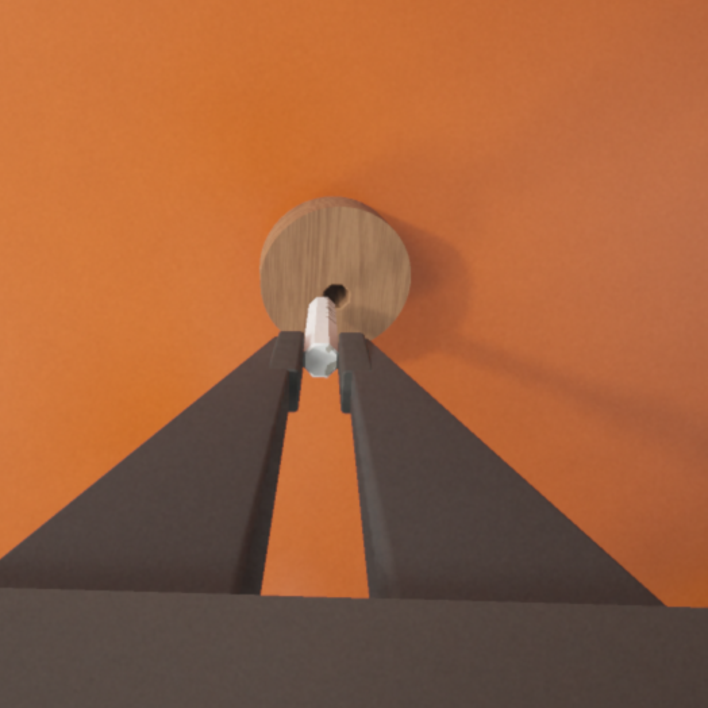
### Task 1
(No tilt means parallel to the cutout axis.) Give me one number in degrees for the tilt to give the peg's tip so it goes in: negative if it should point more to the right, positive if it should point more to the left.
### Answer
+3°

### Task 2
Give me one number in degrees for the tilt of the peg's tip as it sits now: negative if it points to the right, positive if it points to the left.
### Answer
-3°

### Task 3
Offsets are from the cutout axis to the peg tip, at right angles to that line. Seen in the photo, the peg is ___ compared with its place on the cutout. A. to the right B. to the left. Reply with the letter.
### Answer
B

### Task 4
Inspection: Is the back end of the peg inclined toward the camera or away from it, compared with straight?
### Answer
The back end is inclined 13° toward the camera.

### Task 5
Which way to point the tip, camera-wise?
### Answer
Toward the camera.

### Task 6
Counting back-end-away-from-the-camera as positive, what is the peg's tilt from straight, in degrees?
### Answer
-13 degrees
